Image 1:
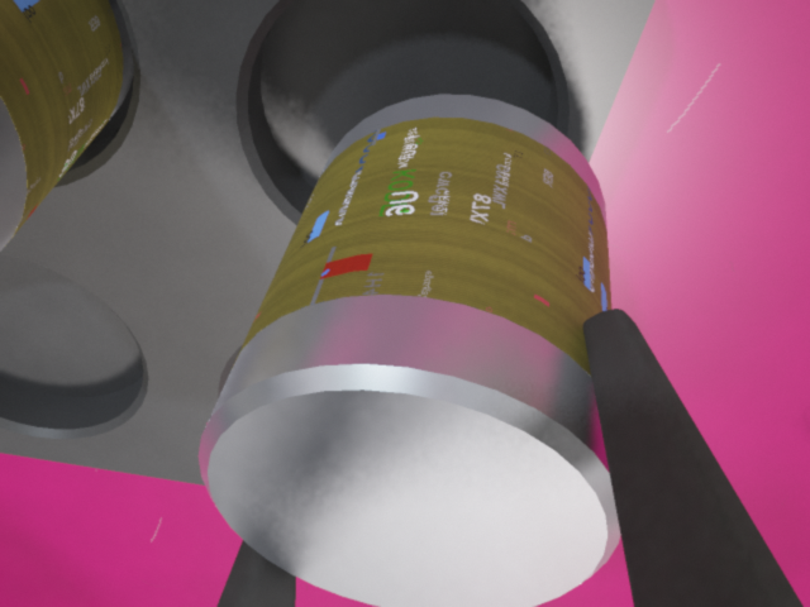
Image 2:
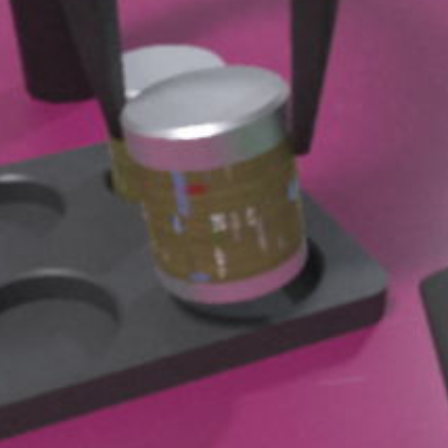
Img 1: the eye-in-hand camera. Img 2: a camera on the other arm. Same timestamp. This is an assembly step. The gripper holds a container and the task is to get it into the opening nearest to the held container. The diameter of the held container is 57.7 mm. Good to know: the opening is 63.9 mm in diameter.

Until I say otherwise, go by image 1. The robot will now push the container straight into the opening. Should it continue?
Not yet. Swing the container's rear end 7° to the right and 4° toward the viewer, pivoting on its leading end. Move the container 12.3 mm to the left and 13.2 mm toward the viewer. Then push it straight in.
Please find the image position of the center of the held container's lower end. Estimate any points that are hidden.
(458, 222)
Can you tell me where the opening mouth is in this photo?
(401, 129)
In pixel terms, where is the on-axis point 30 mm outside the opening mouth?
(393, 207)
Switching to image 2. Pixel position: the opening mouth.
(242, 263)
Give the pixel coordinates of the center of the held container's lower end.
(231, 262)
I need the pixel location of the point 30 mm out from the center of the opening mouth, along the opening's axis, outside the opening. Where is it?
(241, 202)
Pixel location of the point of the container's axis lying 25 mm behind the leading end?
(221, 206)
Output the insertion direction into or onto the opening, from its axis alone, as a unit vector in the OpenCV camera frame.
[0.06, 0.79, 0.61]
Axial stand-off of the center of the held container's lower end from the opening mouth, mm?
13.6 mm
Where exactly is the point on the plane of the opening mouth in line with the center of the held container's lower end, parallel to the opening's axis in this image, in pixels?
(232, 290)
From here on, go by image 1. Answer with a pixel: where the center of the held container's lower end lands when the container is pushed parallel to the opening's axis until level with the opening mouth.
(457, 188)
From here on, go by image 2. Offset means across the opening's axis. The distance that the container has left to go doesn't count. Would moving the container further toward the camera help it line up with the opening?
No
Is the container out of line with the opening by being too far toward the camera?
Yes
